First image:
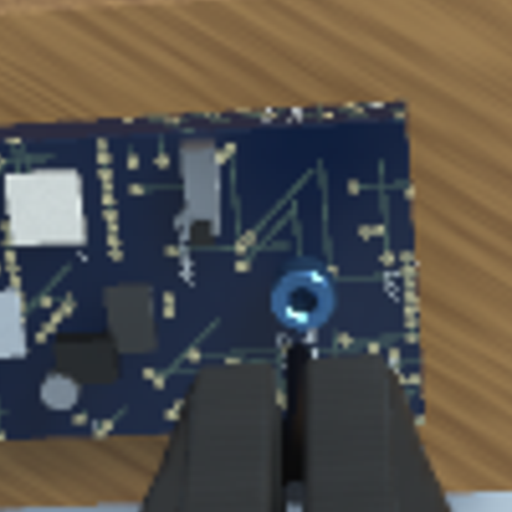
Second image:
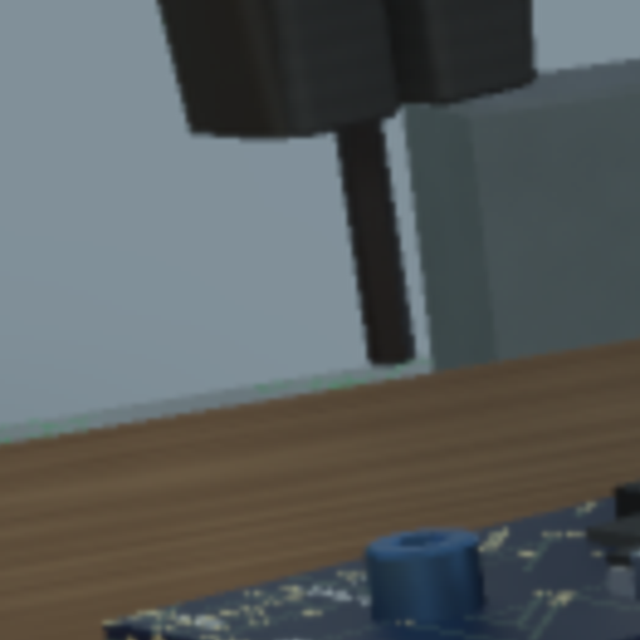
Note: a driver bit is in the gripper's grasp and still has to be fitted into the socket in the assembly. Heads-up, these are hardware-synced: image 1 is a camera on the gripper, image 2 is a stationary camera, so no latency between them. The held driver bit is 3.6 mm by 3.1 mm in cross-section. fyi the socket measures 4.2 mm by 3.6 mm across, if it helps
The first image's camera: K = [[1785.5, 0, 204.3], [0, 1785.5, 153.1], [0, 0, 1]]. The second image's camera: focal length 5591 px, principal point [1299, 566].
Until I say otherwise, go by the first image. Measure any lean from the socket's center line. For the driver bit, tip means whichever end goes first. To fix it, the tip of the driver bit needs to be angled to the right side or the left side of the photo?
It needs to be angled to the right side.
